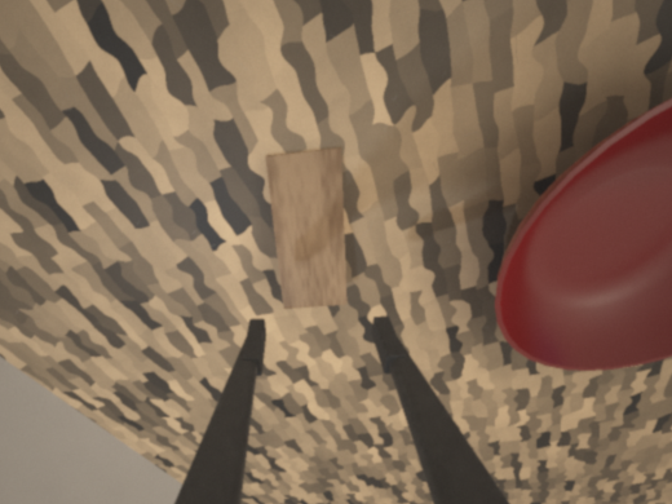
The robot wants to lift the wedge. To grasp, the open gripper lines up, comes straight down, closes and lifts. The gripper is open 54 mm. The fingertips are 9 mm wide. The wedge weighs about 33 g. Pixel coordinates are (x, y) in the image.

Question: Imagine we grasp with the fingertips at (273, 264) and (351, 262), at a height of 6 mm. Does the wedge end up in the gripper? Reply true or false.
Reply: true
